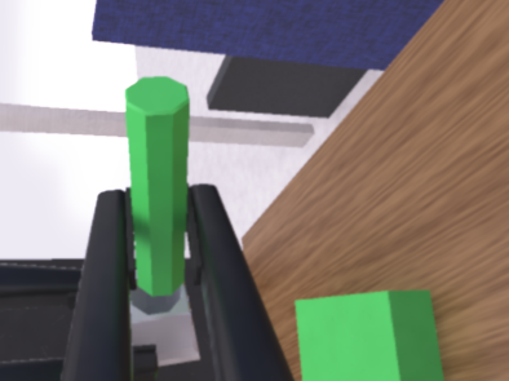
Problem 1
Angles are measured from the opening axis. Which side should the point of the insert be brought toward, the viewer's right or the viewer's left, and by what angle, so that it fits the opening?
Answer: The viewer's right, 3.4°

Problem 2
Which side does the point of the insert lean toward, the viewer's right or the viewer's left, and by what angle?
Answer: The viewer's left, 3.4°

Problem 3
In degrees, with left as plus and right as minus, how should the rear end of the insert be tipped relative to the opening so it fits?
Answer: +3.4°

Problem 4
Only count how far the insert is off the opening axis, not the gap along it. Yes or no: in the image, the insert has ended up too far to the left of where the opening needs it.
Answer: No

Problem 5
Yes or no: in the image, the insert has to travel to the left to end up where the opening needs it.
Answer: Yes

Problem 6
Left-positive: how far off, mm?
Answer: -1.7 mm
